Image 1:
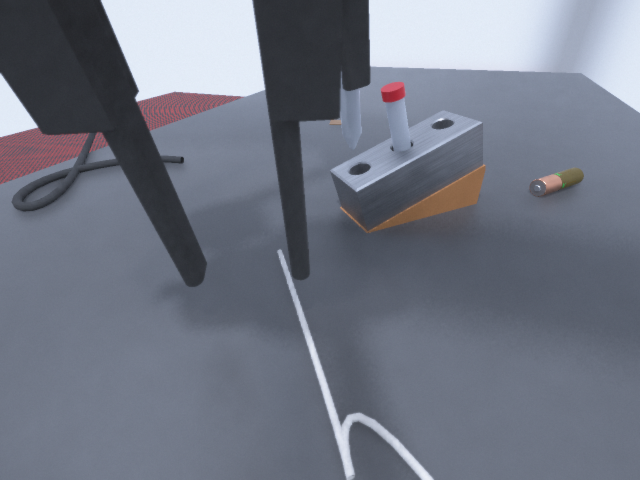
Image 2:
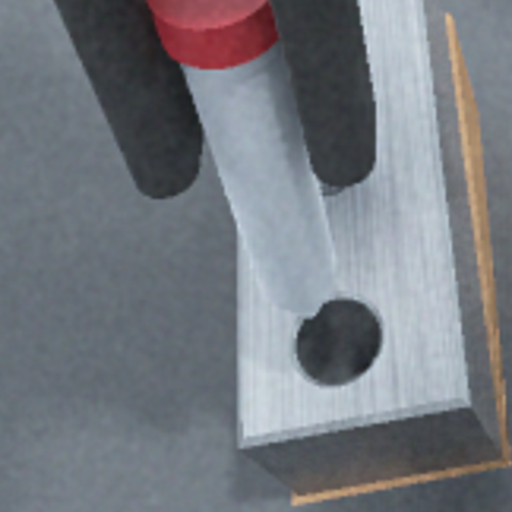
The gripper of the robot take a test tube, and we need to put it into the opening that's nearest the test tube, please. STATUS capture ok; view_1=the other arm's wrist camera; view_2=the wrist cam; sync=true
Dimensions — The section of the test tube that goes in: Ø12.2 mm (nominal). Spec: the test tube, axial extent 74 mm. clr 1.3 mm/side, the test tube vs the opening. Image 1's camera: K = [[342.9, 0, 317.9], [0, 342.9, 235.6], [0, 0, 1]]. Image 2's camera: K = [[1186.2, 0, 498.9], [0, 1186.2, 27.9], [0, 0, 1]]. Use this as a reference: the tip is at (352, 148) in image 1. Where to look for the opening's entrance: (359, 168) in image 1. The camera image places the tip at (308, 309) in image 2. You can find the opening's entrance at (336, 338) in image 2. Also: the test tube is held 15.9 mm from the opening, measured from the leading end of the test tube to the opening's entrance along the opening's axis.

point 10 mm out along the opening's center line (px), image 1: (356, 155)
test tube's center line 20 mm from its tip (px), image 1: (350, 119)
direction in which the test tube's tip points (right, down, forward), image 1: [0.13, 0.70, 0.71]
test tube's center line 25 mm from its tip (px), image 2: (283, 222)
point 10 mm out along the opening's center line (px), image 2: (319, 317)
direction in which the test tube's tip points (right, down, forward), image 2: [0.03, 0.67, 0.74]
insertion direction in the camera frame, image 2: [0.16, 0.55, 0.82]
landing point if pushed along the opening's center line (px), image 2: (336, 343)
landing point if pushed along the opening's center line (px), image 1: (358, 168)
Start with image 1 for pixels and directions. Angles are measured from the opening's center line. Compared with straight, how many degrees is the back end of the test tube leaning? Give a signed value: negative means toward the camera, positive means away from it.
-5°
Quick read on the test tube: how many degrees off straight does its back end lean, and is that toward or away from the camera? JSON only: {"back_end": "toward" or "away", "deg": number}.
{"back_end": "toward", "deg": 5}
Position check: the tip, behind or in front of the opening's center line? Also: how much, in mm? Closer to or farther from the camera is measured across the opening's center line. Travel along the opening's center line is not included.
in front, 0.2 mm
